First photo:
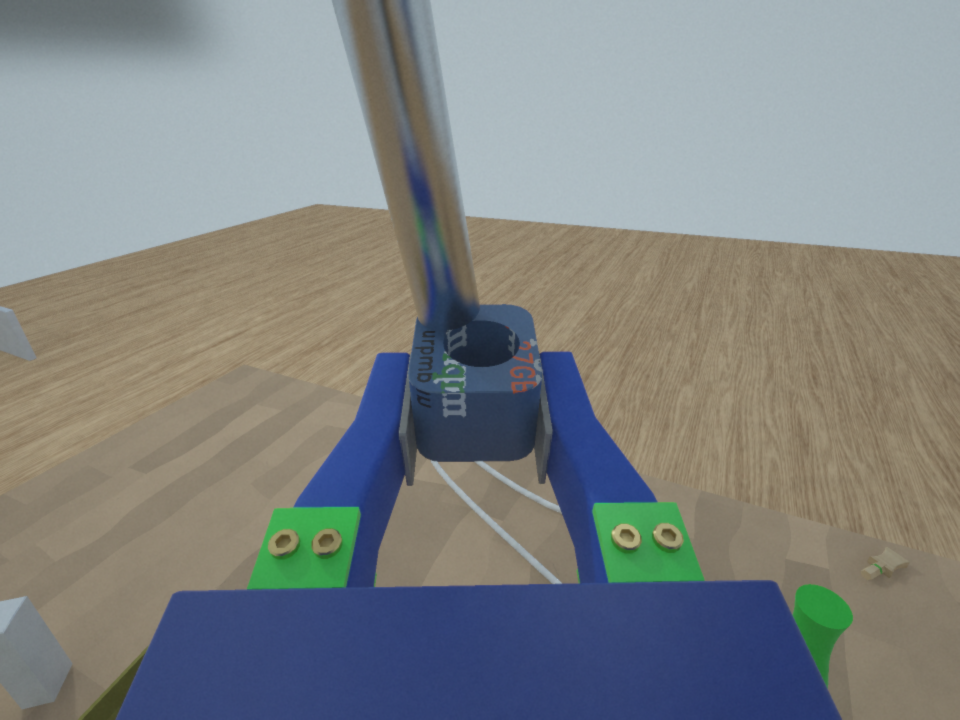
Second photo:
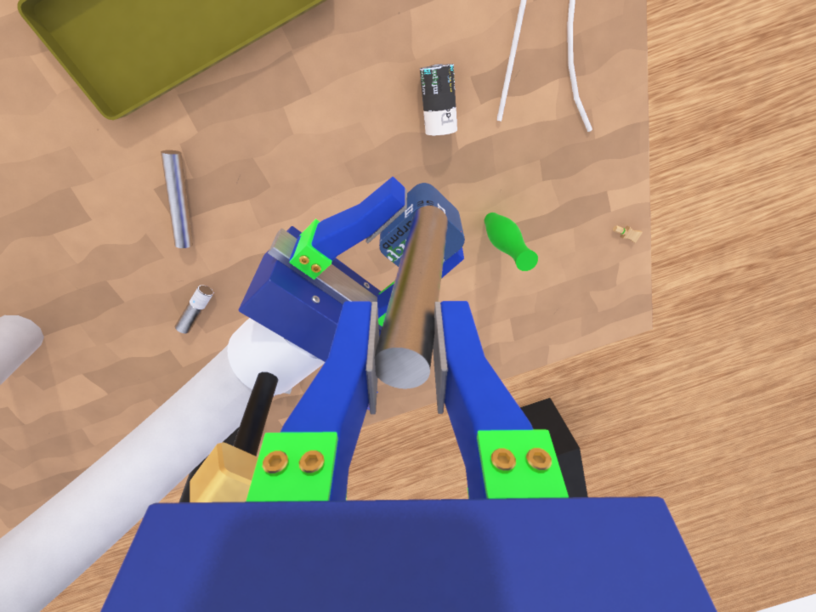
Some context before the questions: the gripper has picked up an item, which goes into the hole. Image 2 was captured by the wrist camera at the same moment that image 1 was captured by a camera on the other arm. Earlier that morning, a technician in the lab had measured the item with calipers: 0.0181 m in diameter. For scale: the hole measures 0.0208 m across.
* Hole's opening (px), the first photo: (481, 342)
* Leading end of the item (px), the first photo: (448, 310)
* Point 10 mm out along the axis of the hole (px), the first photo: (481, 311)
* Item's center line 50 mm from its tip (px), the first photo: (409, 131)
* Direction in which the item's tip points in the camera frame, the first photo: [0.12, 0.74, 0.67]
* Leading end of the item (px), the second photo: (429, 222)
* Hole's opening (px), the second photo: (424, 245)
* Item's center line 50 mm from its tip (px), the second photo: (418, 278)
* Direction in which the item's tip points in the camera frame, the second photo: [0.12, -0.59, 0.80]
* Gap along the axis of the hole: 2.3 mm
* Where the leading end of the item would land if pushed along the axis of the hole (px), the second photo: (429, 220)
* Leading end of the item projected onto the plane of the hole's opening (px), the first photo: (449, 316)

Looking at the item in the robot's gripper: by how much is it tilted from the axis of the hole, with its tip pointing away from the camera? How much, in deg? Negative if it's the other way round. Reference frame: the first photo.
+4

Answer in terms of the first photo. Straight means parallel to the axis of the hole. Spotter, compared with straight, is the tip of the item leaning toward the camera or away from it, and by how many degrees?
Away from the camera, 4°

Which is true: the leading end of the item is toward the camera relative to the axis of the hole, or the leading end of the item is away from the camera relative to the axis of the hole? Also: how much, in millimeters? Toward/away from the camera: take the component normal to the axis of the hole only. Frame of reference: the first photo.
Away, 12.5 mm

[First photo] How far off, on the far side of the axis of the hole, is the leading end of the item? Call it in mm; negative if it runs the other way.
+12.5

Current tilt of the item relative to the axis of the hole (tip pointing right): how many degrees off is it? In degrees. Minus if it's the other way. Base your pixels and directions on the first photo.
+8

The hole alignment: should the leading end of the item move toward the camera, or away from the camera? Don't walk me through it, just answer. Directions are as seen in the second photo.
Away

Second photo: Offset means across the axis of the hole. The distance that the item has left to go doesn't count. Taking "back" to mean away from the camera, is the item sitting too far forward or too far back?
too far forward
